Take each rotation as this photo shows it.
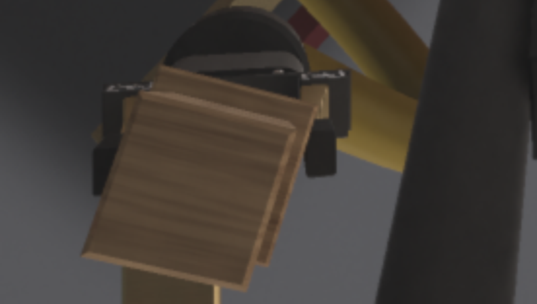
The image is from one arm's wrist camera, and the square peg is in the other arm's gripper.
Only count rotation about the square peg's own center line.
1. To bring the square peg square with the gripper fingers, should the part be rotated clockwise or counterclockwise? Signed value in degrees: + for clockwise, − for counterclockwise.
-18

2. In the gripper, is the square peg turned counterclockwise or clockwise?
clockwise
